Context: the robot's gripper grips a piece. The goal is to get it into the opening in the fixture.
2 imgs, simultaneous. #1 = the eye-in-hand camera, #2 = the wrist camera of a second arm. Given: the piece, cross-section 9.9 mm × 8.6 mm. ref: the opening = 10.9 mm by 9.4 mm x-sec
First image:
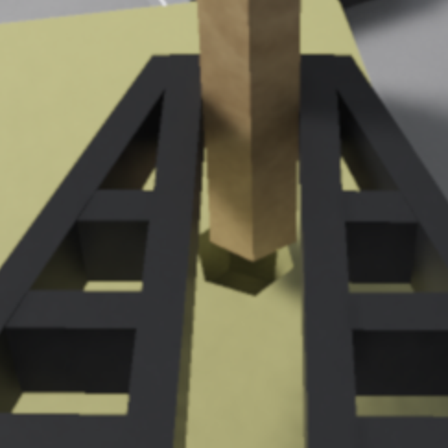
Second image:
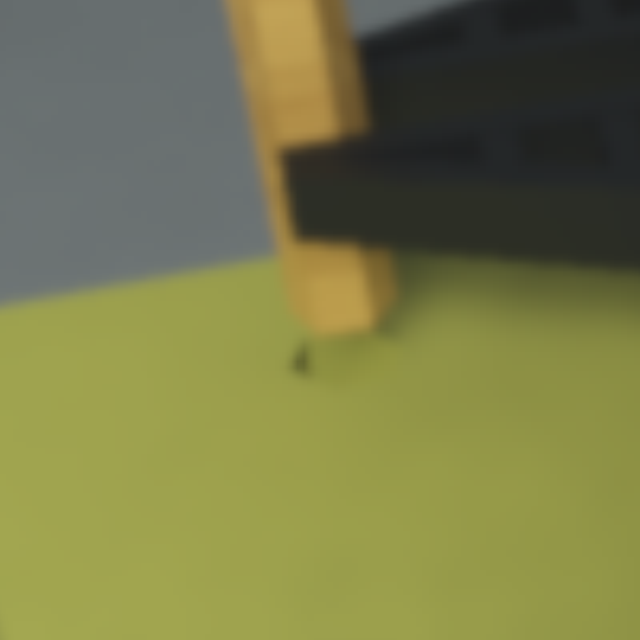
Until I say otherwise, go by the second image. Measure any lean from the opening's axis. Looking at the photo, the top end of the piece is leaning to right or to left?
left
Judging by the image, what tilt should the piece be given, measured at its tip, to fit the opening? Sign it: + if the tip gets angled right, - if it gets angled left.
-5.4°
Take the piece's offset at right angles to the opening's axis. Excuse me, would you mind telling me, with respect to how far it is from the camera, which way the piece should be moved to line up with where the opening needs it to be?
Nearer the camera
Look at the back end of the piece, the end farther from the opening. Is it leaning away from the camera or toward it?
Toward it
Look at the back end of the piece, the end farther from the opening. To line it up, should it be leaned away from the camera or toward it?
Away
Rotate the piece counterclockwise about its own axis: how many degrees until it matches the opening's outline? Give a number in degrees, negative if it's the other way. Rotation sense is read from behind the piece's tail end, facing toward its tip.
13.8
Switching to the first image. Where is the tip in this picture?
x=253, y=222
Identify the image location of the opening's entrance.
x=243, y=252
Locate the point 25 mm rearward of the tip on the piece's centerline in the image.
x=250, y=31
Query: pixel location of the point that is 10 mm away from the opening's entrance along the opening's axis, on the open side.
x=249, y=194
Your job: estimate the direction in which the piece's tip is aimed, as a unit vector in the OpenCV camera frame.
[0.01, 0.76, 0.65]
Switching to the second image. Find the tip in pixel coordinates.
x=343, y=304
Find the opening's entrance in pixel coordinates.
x=348, y=358
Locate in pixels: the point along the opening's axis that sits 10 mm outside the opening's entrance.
x=341, y=264
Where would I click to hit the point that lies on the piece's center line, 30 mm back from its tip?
x=289, y=16
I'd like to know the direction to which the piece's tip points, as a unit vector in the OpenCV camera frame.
[0.08, 0.73, 0.68]
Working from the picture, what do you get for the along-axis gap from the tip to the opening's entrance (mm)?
5.3 mm
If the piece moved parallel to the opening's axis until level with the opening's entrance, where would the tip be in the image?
x=347, y=353
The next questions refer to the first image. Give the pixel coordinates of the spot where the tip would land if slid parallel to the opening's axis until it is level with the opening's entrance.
x=251, y=252
